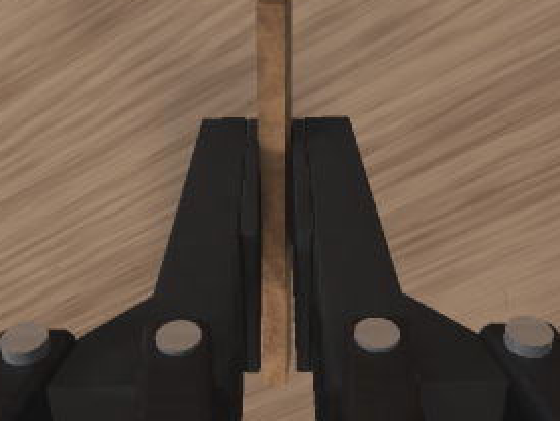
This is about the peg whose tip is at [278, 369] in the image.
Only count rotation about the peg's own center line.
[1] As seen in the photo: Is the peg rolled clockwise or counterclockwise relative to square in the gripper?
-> clockwise
